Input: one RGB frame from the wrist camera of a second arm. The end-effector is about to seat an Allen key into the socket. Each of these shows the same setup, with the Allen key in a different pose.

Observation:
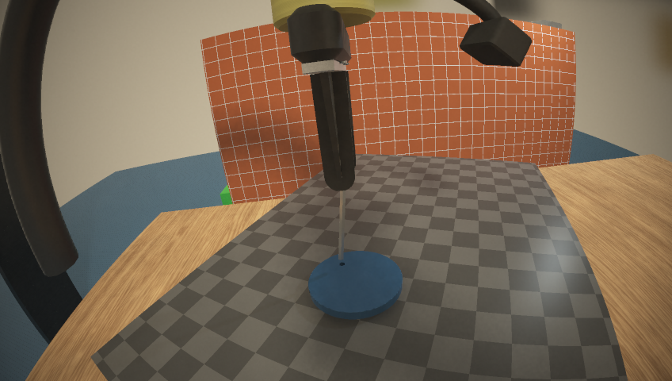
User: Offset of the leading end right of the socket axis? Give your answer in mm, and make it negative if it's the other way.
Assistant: -0.3
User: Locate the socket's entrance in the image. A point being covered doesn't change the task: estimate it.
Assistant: [341, 264]
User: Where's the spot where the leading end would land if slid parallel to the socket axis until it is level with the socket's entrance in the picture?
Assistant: [341, 267]
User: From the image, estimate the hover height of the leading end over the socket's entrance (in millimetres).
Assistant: 8.4

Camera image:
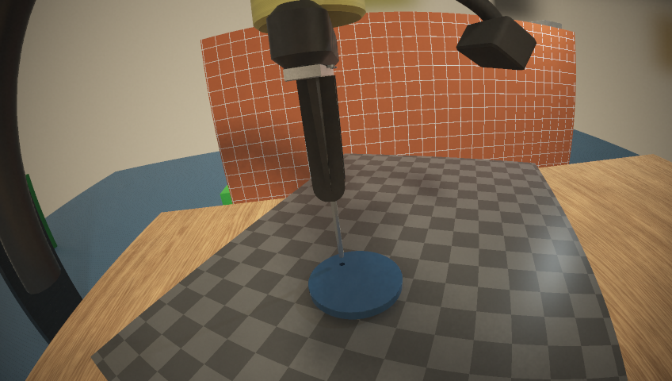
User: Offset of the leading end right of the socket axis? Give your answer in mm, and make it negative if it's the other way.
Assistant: 0.4
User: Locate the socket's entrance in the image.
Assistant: [341, 264]
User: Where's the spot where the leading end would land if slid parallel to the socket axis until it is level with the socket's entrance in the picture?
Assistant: [342, 262]
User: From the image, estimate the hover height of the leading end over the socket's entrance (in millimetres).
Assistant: 6.7

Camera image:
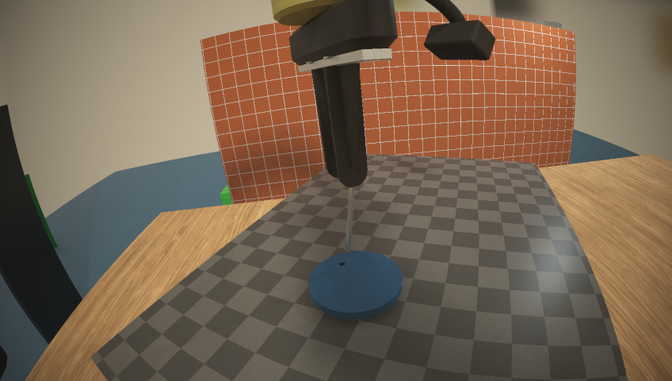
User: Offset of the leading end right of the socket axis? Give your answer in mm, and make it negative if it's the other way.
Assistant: 5.7
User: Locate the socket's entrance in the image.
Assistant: [341, 264]
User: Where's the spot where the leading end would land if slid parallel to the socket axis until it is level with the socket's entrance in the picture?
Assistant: [348, 263]
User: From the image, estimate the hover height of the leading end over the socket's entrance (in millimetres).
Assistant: 11.9

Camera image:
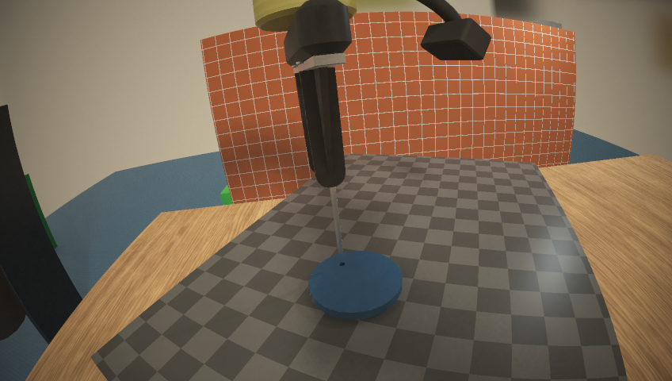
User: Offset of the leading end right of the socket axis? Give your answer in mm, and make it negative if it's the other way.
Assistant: 0.2
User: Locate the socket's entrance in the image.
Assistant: [341, 264]
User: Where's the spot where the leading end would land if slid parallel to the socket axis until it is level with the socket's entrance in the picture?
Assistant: [342, 263]
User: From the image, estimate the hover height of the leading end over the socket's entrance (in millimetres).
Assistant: 11.0

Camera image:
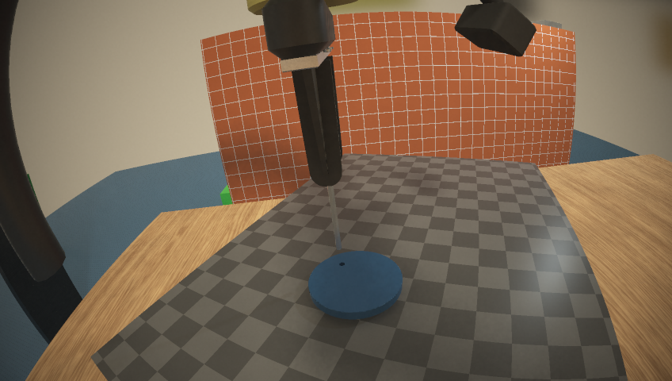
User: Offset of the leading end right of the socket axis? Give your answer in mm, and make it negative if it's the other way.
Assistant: -0.8
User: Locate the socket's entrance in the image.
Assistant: [341, 264]
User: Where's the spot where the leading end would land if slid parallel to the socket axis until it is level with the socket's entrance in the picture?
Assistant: [341, 265]
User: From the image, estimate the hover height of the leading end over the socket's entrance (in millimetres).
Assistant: 16.7

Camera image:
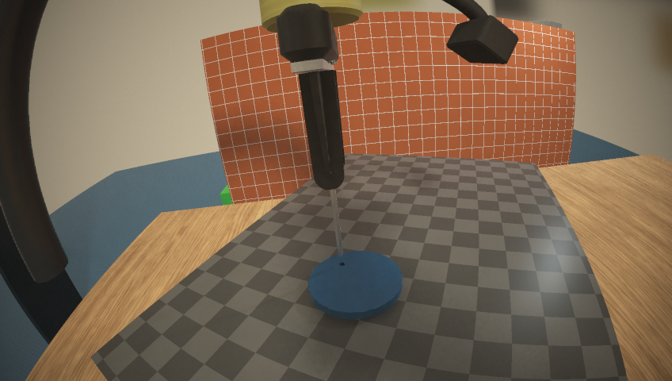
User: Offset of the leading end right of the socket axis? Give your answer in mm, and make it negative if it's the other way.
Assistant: 0.0
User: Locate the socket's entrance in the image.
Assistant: [341, 264]
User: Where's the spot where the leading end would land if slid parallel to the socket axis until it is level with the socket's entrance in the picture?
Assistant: [341, 264]
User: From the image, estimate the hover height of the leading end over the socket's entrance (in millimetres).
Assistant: 9.3

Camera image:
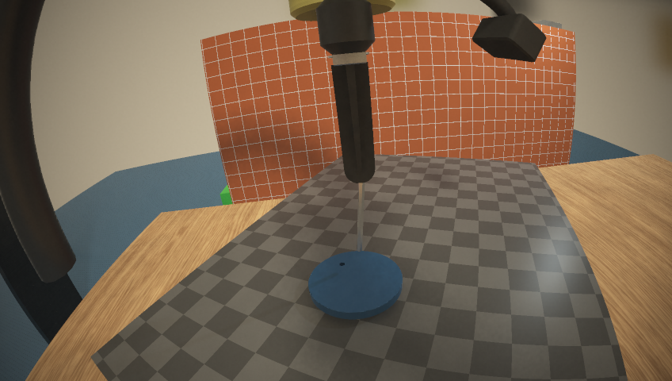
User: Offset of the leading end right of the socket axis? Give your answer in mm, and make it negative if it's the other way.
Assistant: 15.1
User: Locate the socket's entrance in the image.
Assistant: [341, 264]
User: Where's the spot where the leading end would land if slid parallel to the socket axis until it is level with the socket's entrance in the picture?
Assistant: [360, 262]
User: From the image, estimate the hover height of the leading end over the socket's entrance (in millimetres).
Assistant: 12.7

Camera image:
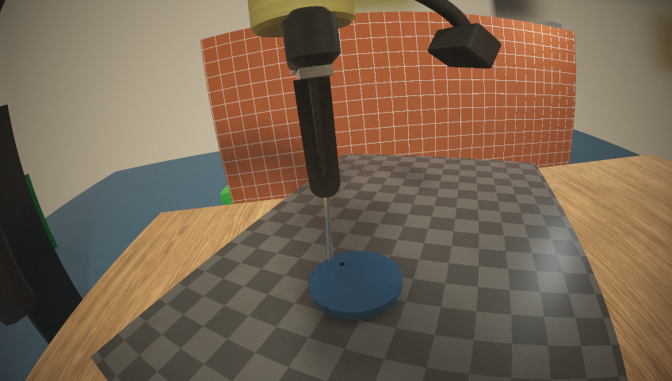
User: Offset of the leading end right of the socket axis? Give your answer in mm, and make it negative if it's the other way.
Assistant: -9.0
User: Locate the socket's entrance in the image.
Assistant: [341, 264]
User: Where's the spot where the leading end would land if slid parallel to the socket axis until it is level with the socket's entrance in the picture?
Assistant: [331, 265]
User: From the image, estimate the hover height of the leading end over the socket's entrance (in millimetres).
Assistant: 5.9
